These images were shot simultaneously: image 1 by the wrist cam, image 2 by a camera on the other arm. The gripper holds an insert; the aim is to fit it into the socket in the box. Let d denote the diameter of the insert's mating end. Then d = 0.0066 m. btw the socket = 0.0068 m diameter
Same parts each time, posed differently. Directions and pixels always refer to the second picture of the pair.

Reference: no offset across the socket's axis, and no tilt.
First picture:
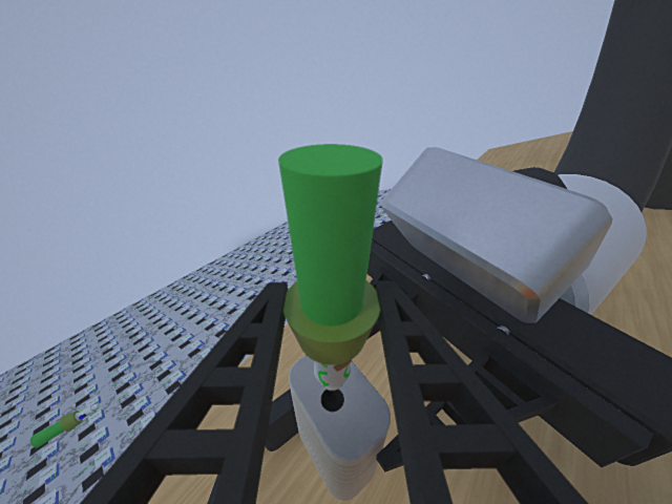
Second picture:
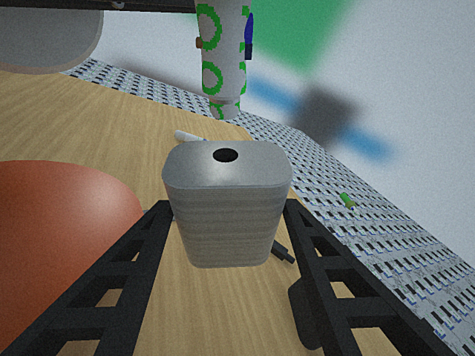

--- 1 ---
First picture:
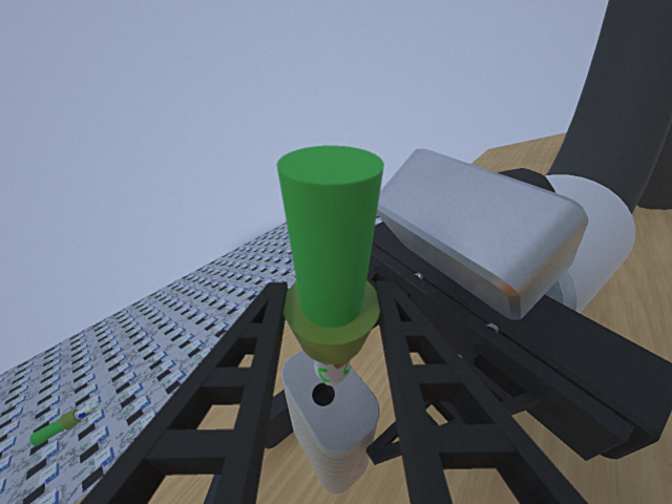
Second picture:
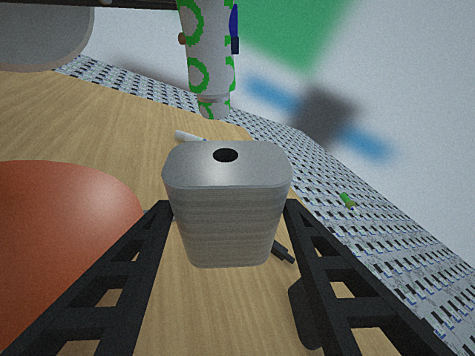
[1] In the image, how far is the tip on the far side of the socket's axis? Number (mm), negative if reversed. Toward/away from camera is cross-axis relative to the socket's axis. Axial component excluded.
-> -1.8

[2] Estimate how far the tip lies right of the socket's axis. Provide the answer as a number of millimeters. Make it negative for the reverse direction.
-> -2.1

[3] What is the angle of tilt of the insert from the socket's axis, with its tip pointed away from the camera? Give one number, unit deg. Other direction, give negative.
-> -2

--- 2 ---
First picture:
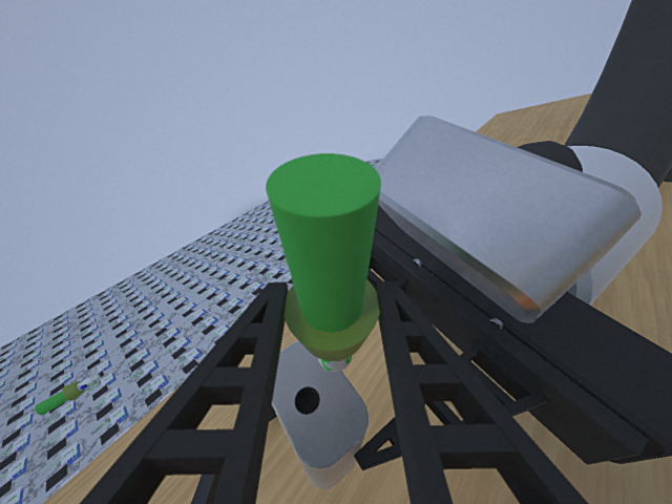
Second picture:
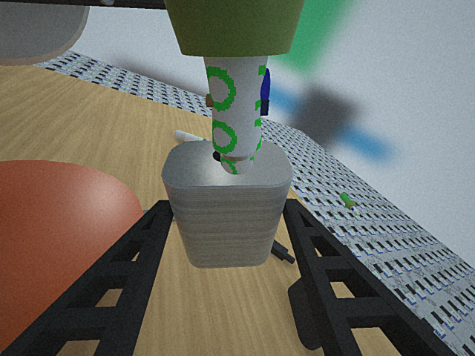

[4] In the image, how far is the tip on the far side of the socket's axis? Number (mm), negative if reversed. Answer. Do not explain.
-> -10.9

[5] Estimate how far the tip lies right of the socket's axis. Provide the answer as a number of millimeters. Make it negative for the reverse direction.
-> 2.7

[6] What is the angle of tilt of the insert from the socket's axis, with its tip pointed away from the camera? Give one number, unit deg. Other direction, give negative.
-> -4

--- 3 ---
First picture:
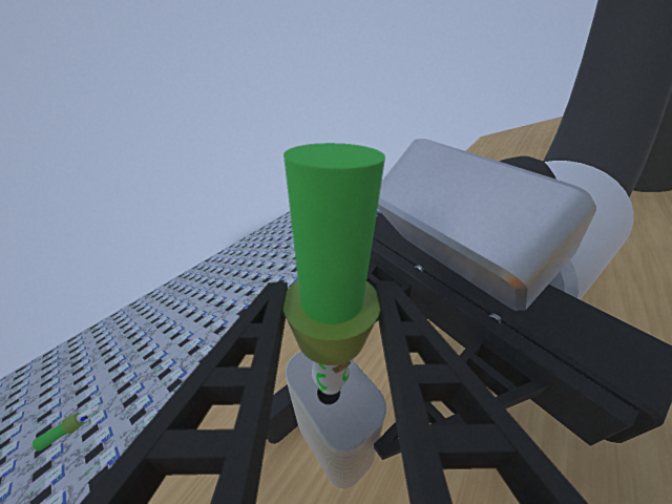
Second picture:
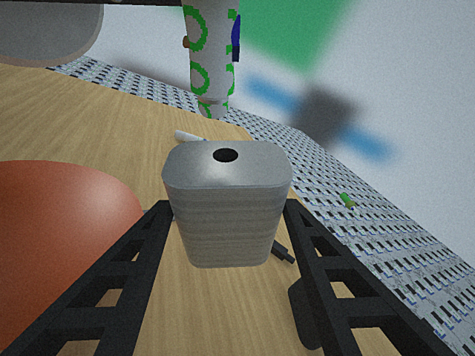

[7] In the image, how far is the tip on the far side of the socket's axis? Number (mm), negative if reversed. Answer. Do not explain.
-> 1.1

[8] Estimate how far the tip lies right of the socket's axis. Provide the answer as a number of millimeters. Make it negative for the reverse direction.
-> -2.5

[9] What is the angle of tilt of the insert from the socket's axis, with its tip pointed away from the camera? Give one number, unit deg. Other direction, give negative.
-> 4

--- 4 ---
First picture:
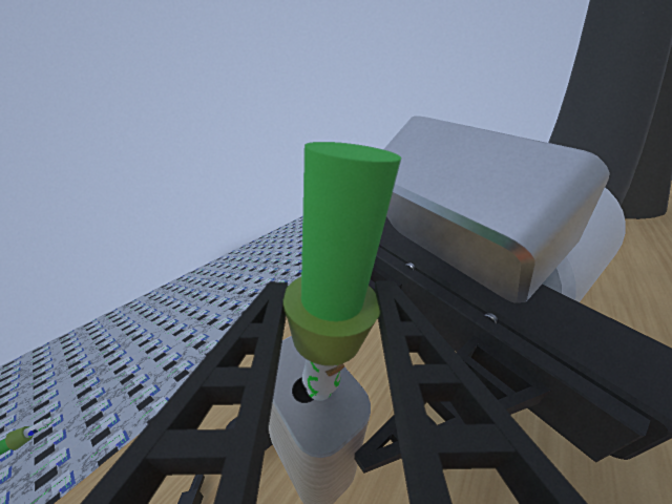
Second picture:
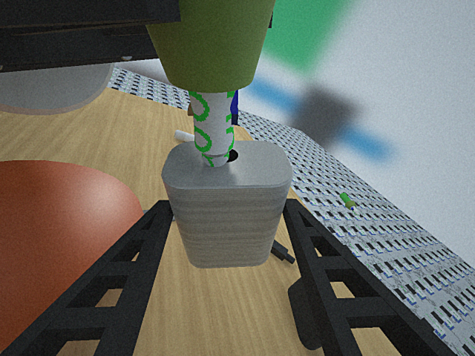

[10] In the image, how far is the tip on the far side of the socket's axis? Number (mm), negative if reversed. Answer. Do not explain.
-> -2.6

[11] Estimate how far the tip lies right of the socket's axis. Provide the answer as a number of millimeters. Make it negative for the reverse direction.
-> -2.5

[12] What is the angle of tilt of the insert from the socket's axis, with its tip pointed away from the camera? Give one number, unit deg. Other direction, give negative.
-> 5
